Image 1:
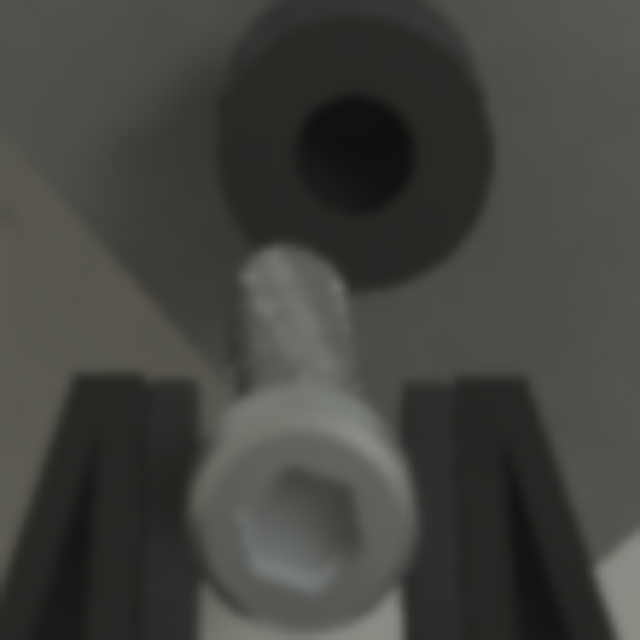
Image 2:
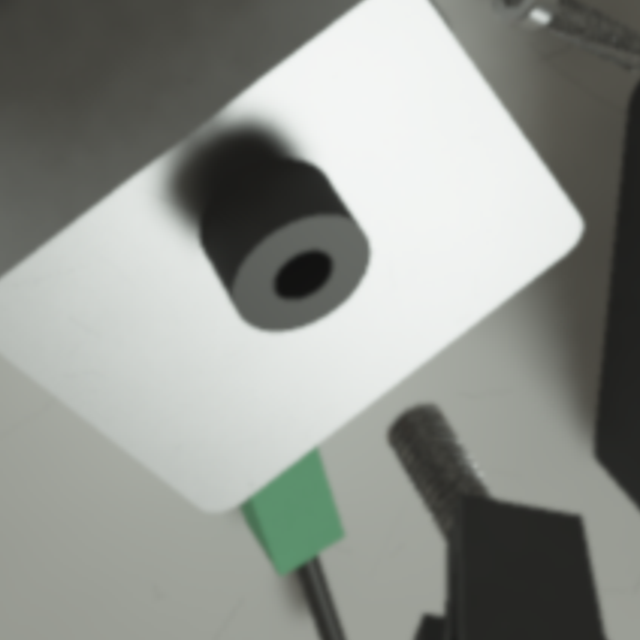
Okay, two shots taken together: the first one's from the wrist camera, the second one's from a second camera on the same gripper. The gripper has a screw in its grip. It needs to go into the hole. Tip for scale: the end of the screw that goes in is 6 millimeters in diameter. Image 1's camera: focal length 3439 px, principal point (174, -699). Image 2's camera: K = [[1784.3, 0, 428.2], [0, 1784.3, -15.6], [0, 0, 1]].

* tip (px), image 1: (285, 304)
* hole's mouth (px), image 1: (355, 154)
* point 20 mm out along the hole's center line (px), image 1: (361, 257)
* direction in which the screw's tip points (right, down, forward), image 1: [0.01, -0.01, 1.00]
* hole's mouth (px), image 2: (303, 275)
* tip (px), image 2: (412, 423)
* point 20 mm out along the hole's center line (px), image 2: (385, 410)
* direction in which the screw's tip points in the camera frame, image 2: [-0.44, -0.56, 0.70]
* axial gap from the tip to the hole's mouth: 25.5 mm
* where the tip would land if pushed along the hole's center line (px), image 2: (303, 247)
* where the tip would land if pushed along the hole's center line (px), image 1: (287, 167)
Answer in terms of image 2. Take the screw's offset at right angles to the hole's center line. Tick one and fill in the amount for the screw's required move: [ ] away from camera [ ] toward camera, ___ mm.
Away from camera, 3.6 mm
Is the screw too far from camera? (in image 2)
No
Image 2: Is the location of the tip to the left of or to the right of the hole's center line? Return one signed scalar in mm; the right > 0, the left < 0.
1.5
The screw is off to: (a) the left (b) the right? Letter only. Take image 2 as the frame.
b
